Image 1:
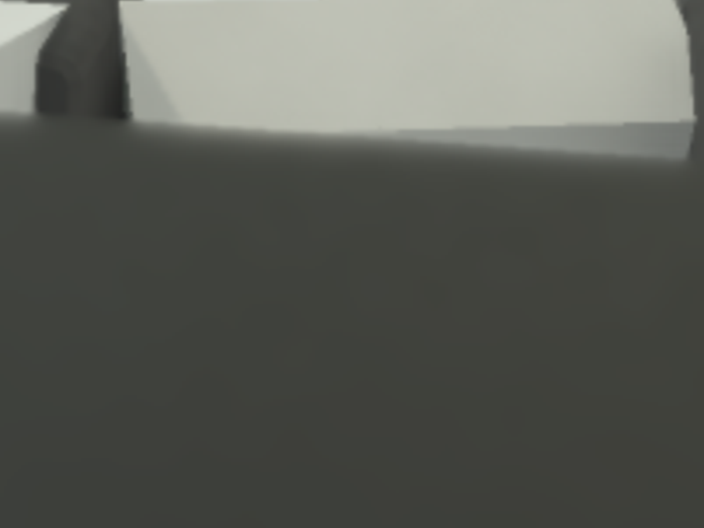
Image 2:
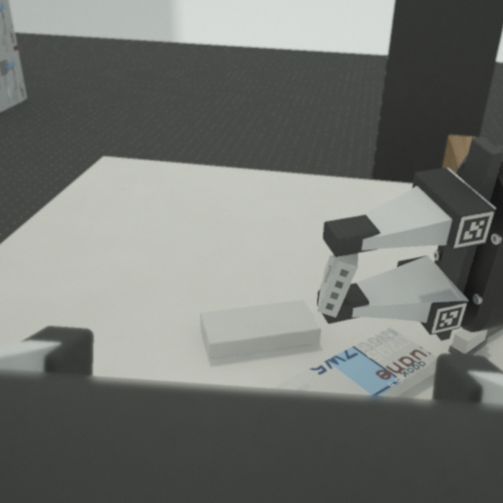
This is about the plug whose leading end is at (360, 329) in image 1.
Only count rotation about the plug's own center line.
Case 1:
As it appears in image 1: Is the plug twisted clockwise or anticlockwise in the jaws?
Anticlockwise

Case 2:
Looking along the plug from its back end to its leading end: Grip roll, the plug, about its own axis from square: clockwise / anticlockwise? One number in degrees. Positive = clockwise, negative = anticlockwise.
-13.7
